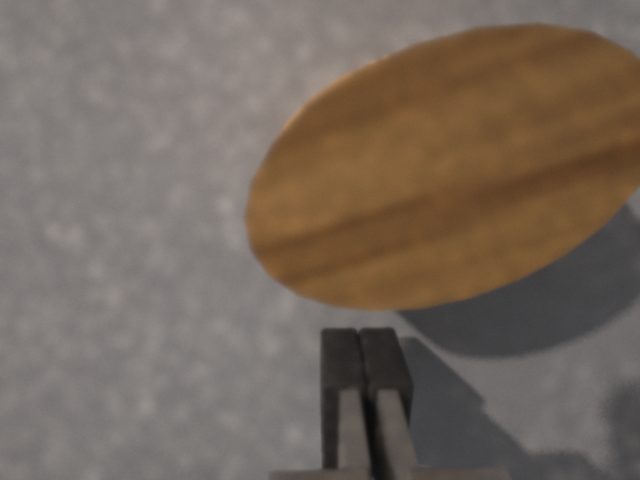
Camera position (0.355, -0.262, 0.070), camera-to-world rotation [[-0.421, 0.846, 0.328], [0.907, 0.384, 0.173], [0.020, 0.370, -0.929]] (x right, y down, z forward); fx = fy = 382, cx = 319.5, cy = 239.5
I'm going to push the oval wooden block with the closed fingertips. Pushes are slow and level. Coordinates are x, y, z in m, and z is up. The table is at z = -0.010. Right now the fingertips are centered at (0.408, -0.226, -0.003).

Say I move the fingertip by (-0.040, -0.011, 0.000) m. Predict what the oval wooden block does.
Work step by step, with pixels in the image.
The push goes from (355, 371) to (396, 207).
In the image, it goes mostly up.
The center of mass is at (416, 164). Projected to the push's height, it's at (404, 156).
The push's line passes through the center of mass.
Pushing up, through the center of mass, slides it with almost no turn.
Answer: It slides along with almost no turn.
